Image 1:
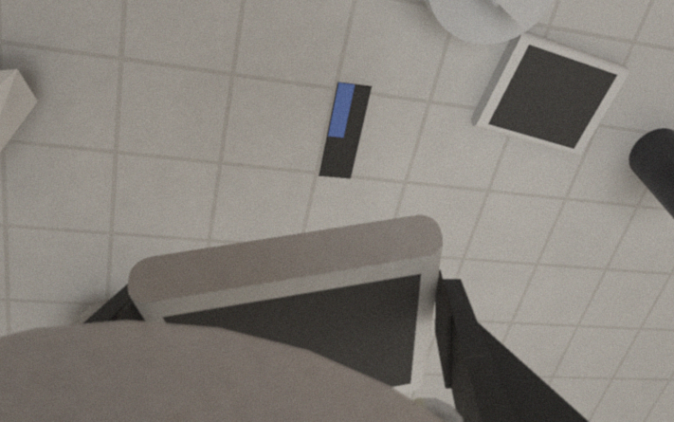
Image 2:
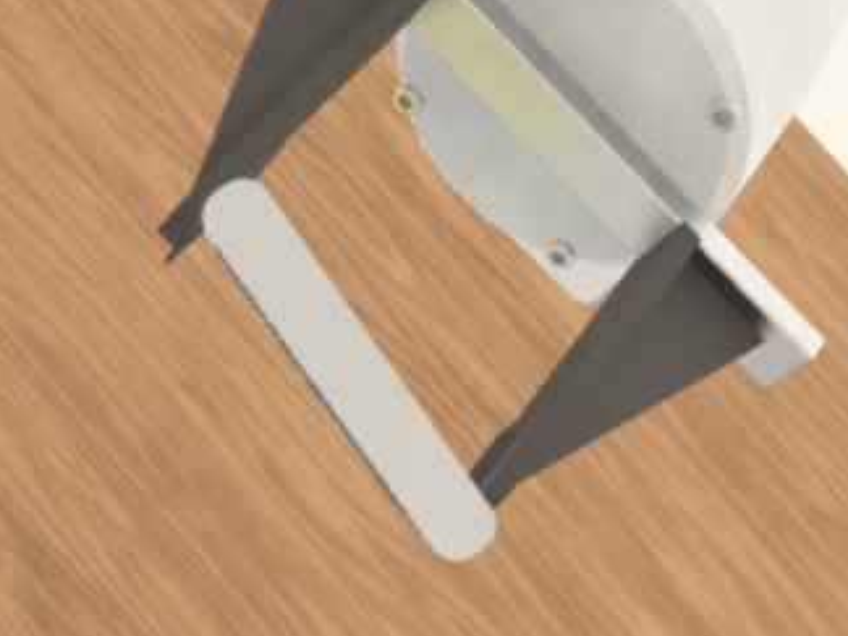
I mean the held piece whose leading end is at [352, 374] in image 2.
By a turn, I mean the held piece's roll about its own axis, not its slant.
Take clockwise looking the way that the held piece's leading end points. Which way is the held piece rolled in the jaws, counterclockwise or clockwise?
counterclockwise
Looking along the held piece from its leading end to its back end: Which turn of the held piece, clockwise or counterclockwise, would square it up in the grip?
counterclockwise
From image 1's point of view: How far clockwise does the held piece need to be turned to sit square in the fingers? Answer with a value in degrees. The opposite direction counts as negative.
11
